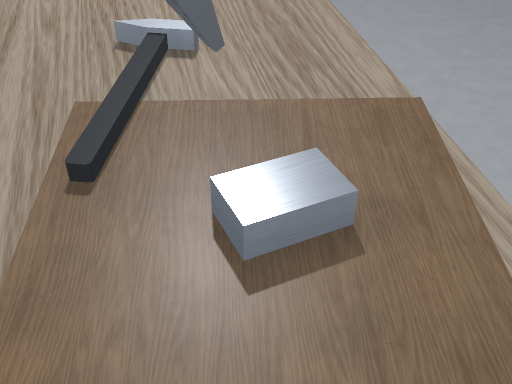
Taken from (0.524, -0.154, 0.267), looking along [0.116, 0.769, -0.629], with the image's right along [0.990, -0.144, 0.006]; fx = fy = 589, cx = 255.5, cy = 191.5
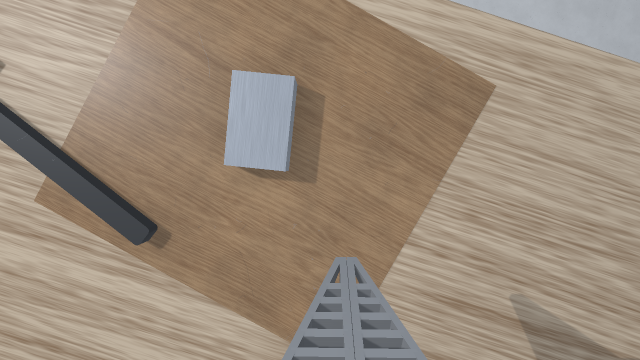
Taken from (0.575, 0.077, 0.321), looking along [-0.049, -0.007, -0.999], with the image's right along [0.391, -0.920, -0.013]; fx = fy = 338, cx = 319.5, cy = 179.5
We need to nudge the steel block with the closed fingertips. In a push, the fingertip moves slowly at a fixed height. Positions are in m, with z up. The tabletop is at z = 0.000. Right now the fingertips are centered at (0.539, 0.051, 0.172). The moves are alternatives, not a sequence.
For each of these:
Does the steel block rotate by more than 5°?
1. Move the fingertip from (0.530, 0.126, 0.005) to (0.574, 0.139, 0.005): No
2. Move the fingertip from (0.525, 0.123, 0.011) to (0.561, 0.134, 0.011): No
